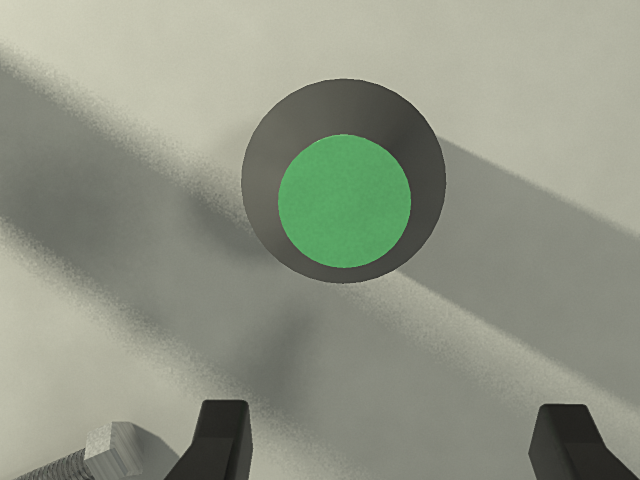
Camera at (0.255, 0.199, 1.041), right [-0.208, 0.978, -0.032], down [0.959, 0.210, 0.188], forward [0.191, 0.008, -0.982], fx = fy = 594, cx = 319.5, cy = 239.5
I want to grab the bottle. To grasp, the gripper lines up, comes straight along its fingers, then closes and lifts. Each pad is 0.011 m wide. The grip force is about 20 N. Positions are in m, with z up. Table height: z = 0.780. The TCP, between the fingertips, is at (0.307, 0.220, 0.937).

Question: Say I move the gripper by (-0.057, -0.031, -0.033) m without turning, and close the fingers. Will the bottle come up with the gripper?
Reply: No.
